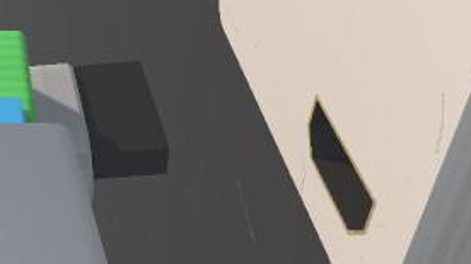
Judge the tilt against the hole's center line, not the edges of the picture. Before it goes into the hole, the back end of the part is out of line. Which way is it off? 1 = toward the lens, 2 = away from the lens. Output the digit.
2

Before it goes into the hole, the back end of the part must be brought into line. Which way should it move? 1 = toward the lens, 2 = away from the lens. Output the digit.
1

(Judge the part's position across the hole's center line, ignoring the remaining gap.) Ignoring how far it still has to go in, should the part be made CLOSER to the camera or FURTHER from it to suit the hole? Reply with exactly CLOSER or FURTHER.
CLOSER

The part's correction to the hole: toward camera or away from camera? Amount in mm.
Toward camera, 6 mm.

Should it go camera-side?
Yes.

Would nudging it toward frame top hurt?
Yes

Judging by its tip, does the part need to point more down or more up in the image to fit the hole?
down

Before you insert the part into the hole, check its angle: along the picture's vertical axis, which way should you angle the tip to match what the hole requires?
Down
